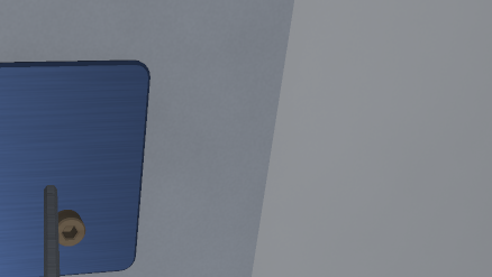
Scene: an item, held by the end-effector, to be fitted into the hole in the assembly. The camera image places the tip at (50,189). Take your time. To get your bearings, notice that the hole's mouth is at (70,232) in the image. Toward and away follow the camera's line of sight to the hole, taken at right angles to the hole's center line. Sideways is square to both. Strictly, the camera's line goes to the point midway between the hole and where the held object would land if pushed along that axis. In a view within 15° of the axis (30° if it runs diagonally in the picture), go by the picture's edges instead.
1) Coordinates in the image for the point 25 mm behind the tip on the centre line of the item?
(51,270)
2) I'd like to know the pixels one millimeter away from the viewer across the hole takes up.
3.7
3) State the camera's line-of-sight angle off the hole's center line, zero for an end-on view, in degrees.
31 degrees
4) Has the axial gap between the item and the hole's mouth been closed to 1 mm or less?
yes
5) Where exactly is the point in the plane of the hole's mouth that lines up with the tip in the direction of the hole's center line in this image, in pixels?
(50,188)
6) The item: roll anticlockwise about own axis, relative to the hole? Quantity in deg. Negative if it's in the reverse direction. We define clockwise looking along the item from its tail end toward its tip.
2
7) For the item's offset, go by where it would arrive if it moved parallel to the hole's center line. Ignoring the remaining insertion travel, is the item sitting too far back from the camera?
No.
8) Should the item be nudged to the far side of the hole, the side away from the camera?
Yes
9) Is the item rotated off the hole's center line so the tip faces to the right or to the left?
right
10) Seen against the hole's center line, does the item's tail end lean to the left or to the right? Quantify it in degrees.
left, 15 degrees
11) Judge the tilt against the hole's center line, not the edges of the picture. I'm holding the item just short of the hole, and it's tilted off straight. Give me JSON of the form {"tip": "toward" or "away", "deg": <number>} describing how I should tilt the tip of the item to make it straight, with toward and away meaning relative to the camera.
{"tip": "away", "deg": 9}
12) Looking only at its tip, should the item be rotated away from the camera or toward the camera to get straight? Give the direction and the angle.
Away from the camera, 9°
